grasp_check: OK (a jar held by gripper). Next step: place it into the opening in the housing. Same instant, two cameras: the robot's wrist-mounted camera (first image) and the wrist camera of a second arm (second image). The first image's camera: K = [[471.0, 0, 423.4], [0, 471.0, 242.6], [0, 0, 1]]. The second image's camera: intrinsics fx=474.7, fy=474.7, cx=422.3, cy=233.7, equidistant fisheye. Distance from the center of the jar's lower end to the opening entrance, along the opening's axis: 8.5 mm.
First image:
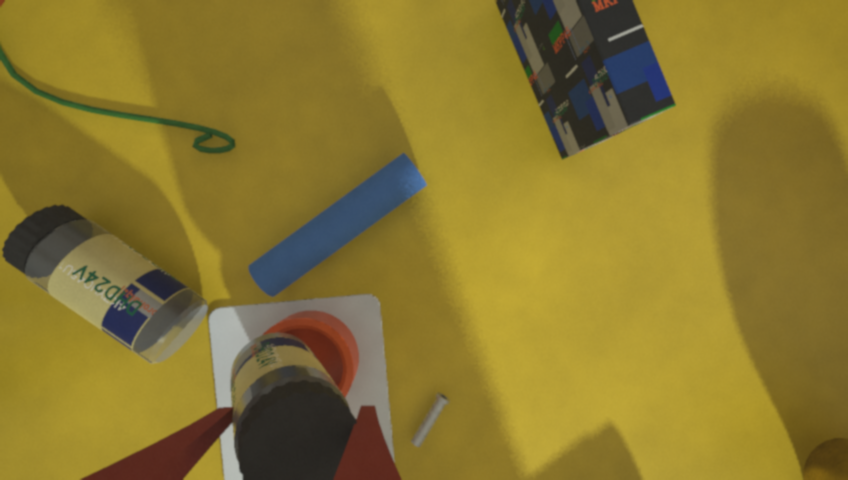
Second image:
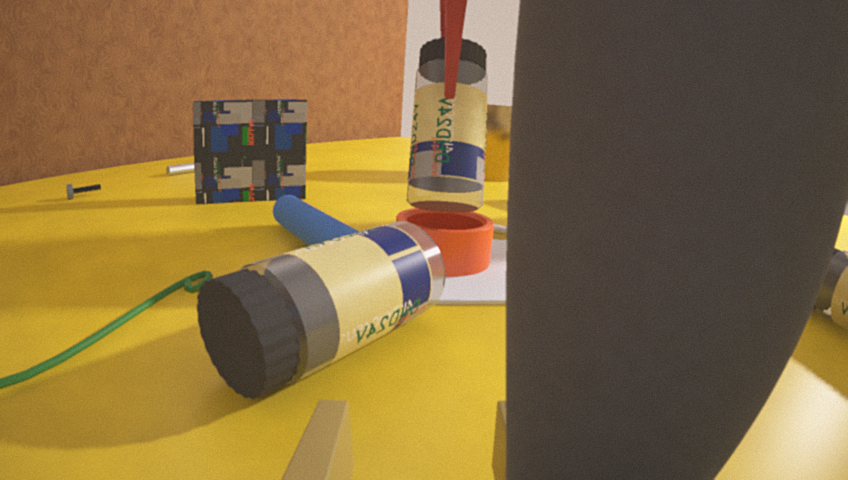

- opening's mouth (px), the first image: (301, 370)
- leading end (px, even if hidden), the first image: (273, 372)
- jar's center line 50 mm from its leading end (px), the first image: (287, 409)
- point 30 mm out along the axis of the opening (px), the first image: (284, 390)
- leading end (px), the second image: (444, 206)
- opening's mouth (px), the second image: (445, 218)
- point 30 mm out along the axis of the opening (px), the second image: (449, 161)
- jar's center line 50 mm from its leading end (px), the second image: (449, 112)
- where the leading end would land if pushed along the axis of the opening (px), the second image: (443, 223)
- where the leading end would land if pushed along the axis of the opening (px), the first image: (279, 367)
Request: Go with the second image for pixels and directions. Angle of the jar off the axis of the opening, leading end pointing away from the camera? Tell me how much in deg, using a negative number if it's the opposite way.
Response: -22
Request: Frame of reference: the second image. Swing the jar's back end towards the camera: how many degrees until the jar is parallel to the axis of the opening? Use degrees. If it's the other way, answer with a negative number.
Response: 22
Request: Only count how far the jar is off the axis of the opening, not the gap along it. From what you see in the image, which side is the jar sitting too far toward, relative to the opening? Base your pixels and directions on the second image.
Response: The left
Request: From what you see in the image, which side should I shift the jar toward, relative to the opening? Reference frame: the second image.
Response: The right
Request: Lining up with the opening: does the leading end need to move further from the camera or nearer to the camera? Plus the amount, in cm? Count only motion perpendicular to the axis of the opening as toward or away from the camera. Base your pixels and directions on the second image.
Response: further, 1.08 cm
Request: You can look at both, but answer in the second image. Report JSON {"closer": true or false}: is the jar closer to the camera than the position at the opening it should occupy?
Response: {"closer": true}
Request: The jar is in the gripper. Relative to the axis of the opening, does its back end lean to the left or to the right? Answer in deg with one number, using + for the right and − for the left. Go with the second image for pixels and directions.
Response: -1
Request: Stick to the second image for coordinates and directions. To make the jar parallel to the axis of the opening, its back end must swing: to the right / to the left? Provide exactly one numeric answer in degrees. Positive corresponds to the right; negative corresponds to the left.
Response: 1
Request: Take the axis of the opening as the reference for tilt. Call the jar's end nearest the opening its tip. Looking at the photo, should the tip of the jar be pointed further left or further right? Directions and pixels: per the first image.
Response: It should be pointed further right.
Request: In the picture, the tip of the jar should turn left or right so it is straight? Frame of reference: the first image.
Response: right
